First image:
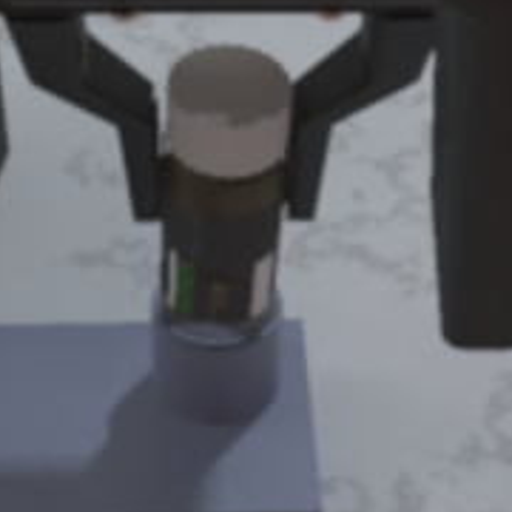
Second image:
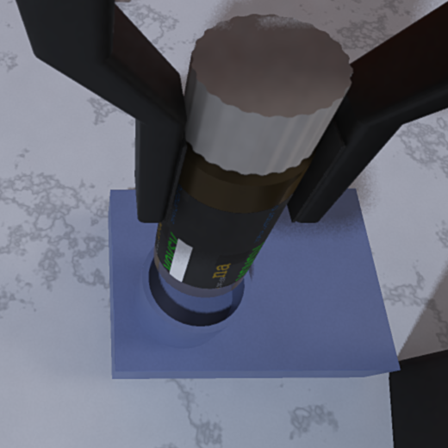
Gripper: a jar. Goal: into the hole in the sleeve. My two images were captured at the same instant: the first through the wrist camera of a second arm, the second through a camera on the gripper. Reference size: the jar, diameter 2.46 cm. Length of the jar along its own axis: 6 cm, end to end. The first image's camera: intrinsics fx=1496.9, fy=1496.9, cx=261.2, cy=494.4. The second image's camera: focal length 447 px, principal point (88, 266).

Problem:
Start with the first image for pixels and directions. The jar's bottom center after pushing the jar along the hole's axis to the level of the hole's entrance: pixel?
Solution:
(216, 317)
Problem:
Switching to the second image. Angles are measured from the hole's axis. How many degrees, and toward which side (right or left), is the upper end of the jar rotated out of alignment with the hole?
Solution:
2° to the left
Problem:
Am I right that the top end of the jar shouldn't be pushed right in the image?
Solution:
No
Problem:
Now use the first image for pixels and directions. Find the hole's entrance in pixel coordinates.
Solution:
(216, 304)
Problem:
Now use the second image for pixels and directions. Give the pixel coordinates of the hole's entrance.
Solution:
(196, 279)
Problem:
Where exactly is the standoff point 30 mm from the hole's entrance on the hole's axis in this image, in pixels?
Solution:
(228, 233)
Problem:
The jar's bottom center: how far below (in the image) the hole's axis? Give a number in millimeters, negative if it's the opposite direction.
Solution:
-4.4
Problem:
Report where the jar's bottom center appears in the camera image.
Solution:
(199, 258)
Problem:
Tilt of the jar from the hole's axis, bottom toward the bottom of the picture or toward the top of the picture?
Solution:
Down
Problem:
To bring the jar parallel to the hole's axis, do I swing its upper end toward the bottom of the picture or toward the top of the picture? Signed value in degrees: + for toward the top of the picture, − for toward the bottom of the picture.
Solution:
-8
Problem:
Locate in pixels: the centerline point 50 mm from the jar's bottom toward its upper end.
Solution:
(251, 113)
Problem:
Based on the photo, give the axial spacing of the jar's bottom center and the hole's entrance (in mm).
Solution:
4.1 mm
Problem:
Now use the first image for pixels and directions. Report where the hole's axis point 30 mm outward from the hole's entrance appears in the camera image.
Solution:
(216, 193)
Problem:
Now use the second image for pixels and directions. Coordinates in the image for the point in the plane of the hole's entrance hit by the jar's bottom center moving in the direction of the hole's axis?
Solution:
(195, 264)
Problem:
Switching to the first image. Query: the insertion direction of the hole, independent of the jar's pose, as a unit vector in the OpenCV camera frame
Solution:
[-0.02, 0.68, 0.74]
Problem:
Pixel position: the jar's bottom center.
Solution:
(216, 303)
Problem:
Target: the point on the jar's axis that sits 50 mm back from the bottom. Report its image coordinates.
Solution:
(227, 126)
